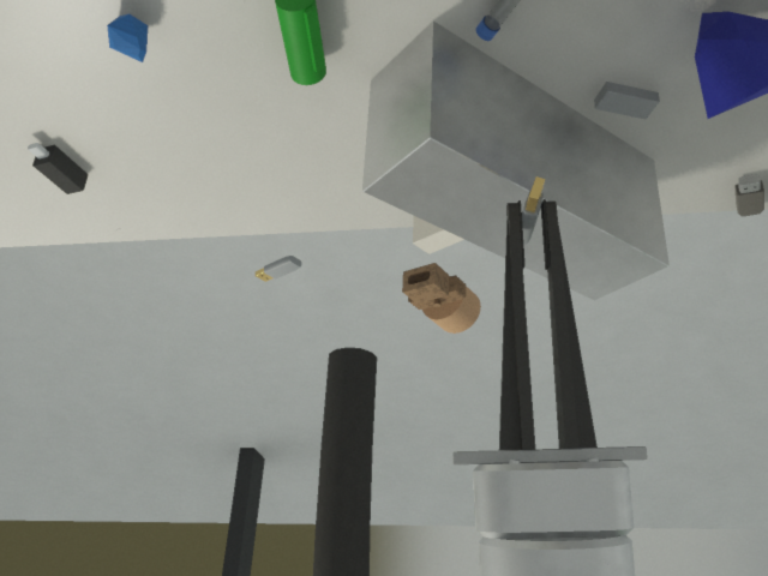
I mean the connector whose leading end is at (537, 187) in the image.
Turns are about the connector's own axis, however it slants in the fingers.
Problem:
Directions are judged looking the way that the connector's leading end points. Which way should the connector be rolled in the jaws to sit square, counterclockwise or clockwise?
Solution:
clockwise

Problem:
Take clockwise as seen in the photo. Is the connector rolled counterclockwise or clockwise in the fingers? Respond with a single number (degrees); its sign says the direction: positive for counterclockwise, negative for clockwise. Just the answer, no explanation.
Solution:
-22

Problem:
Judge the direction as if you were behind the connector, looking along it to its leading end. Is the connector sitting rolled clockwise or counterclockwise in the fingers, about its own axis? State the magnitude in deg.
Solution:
counterclockwise, 22 deg
